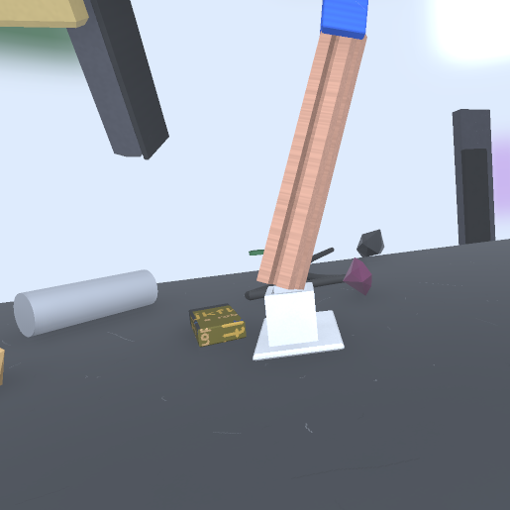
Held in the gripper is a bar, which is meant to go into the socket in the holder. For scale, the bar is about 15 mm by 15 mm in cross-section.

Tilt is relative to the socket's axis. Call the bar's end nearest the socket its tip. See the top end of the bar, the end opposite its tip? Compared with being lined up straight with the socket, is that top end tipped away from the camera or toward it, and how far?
Away from the camera, 5.2 degrees.

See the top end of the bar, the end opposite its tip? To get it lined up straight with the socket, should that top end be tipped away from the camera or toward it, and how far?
Toward the camera, 5.2 degrees.

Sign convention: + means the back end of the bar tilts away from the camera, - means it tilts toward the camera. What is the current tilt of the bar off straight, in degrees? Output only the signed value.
+5.2

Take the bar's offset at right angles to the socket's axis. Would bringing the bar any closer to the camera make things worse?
Yes

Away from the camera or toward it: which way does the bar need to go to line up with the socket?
away

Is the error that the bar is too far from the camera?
No

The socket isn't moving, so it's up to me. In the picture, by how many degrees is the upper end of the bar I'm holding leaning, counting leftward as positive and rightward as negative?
-19.2°

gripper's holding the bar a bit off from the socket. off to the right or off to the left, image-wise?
to the left
